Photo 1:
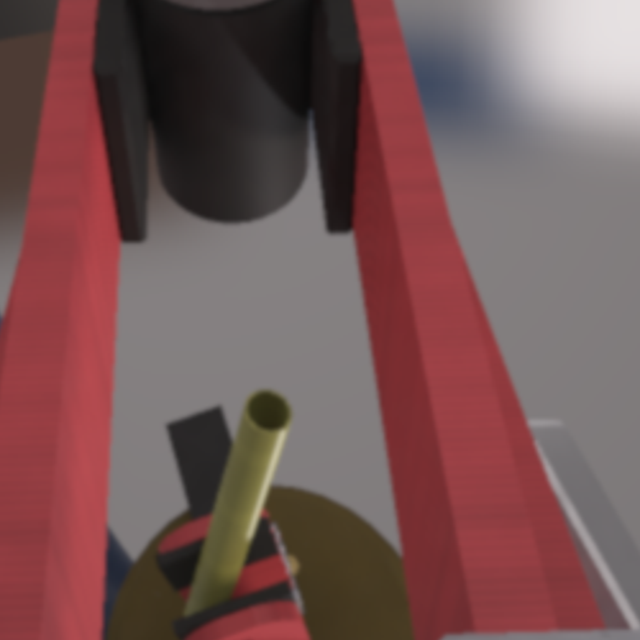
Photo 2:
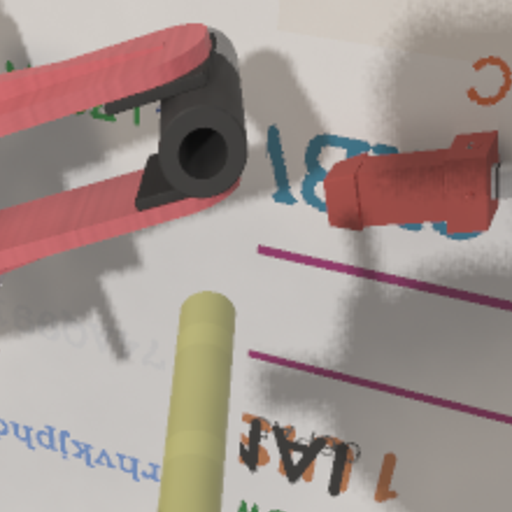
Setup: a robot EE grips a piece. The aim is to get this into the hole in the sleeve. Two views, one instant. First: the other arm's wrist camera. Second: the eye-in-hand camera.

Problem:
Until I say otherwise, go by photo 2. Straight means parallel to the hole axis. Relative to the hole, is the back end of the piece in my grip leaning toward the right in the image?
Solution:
No
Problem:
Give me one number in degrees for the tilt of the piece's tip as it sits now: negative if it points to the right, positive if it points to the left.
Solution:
-5°
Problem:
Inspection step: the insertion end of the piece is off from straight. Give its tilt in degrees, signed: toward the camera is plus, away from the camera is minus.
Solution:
12°
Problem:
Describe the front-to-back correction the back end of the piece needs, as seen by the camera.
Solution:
Leaning toward the camera
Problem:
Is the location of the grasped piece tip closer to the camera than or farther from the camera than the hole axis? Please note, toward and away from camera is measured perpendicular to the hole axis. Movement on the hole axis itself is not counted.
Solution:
closer
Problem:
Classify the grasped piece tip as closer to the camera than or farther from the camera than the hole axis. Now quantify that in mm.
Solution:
3.5 mm closer
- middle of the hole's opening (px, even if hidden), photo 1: [232, 161]
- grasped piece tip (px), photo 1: [268, 411]
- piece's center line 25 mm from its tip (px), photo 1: [242, 494]
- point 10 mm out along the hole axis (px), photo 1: [235, 213]
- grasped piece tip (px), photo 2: [207, 314]
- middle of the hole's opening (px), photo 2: [203, 154]
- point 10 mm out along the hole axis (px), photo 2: [203, 176]
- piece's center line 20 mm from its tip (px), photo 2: [197, 425]
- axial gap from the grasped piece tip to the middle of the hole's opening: 65.1 mm
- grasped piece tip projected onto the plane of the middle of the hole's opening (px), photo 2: [202, 133]
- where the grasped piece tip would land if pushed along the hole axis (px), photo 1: [263, 153]
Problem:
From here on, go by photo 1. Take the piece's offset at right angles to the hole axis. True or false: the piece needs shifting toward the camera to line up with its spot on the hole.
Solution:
True
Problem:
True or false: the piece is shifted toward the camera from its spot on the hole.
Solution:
False
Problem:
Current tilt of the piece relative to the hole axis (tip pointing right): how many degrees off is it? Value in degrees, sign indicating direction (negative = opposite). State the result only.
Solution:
11
